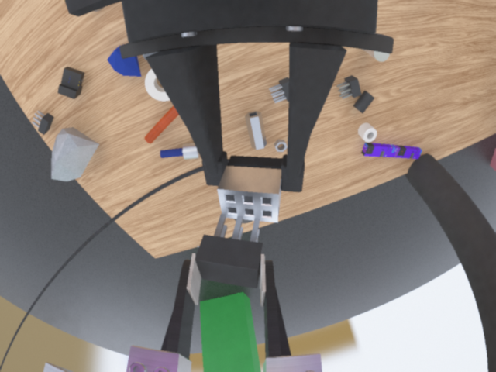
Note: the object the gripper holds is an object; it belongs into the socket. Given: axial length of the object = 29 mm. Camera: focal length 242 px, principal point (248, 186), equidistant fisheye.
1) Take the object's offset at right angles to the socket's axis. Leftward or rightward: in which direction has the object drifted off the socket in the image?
Leftward
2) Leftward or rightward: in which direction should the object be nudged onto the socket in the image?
Rightward
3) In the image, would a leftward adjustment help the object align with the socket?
No
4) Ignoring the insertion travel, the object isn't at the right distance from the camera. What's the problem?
It's too far from the camera.
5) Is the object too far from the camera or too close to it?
Too far from the camera, by 13 mm.
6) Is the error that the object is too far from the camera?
Yes
